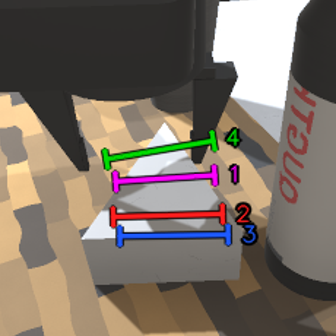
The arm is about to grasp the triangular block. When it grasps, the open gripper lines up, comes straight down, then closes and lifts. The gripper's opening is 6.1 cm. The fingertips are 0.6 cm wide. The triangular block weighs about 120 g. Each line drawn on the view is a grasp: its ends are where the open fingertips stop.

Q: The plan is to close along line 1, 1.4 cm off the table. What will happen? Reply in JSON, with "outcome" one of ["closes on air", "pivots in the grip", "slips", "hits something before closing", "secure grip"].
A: {"outcome": "secure grip"}
